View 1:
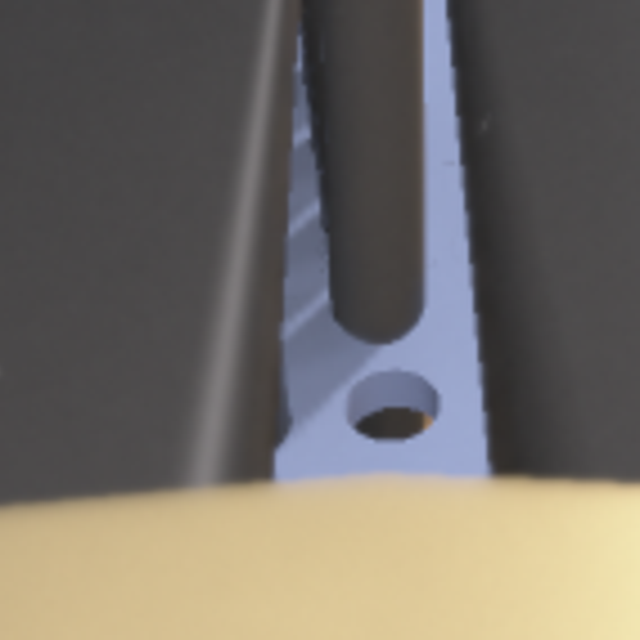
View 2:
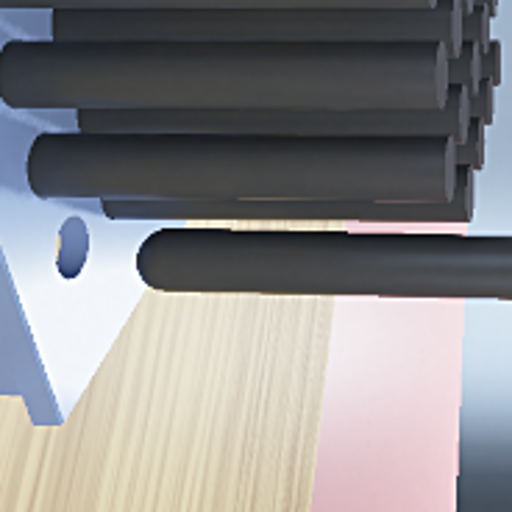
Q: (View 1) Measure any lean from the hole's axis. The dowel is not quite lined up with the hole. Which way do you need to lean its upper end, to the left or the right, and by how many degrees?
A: To the left, 3°

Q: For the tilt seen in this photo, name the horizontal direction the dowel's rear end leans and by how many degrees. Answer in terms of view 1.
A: Right, 3°

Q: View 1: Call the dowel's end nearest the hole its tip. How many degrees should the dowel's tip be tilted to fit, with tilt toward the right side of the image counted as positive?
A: 3°

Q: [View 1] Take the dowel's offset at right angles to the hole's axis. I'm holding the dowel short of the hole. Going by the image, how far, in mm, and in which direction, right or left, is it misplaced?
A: 0.7 mm, left

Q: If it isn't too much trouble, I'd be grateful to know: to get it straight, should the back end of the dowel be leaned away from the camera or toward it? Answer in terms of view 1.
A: Toward

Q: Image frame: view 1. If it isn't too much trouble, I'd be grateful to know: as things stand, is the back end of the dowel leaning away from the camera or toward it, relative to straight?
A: Away

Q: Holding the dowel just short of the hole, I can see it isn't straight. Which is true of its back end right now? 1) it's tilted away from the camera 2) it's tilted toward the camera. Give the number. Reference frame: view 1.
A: 1

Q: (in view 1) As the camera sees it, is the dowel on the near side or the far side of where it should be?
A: the near side

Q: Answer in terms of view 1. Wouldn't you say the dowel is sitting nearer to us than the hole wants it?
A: Yes

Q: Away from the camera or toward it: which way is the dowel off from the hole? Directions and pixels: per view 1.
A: toward
